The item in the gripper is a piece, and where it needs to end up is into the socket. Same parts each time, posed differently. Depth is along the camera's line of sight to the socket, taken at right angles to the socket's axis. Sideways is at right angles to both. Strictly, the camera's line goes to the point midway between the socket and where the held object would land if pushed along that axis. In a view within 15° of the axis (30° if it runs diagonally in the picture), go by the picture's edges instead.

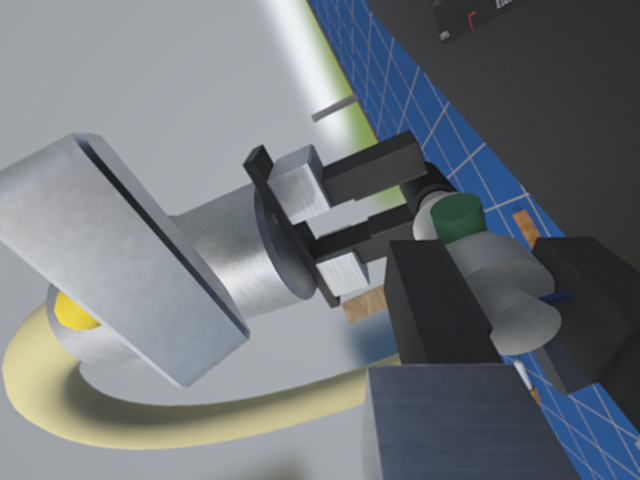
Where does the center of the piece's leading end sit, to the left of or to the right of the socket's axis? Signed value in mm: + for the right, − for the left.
0.0

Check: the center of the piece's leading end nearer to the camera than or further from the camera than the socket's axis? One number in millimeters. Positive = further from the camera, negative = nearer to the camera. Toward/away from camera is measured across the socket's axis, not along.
0.0

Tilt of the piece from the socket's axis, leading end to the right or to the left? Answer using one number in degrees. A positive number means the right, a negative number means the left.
0

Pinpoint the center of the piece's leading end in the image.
[436, 206]

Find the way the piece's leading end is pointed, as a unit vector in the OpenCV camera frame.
[0.00, -0.54, 0.84]

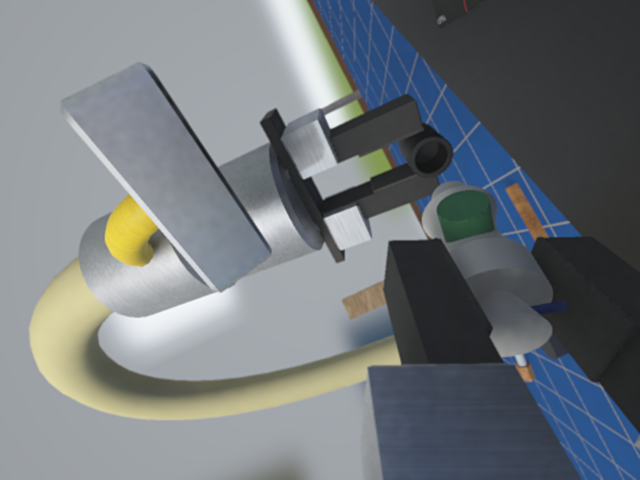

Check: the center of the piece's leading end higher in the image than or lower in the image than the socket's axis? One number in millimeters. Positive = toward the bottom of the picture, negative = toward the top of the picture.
+6.0

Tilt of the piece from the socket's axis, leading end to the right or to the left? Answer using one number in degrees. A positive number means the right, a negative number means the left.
+5

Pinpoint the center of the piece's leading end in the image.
[449, 195]

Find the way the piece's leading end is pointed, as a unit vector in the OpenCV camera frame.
[0.09, -0.63, 0.77]
